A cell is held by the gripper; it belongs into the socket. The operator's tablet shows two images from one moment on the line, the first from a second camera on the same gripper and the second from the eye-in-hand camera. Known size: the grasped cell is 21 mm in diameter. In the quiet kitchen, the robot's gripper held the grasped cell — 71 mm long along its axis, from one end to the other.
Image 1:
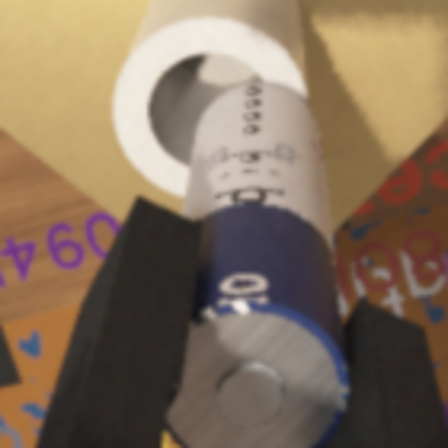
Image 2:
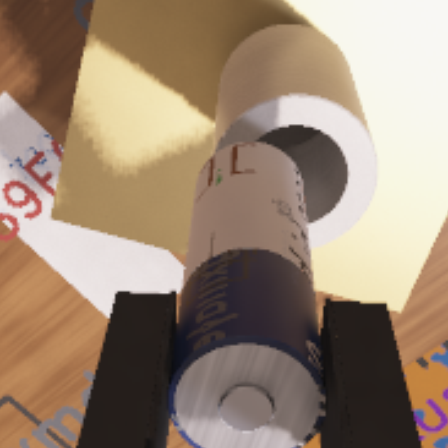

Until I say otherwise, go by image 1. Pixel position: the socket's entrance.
[210, 112]
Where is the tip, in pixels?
[258, 143]
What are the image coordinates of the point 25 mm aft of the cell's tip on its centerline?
[256, 208]
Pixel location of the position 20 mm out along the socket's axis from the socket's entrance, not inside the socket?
[203, 158]
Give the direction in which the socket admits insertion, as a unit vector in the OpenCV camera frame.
[-0.01, -0.26, 0.96]
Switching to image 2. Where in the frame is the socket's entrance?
[293, 177]
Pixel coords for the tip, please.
[249, 192]
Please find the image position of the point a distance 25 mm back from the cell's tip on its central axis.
[248, 249]
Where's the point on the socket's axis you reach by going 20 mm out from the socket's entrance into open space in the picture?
[297, 219]
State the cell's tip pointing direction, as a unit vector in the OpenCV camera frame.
[0.09, -0.53, 0.84]
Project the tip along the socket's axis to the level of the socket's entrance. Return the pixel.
[249, 180]
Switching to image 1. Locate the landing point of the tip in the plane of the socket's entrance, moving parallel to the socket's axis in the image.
[259, 130]
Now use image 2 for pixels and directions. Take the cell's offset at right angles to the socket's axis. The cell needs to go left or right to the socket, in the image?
Right
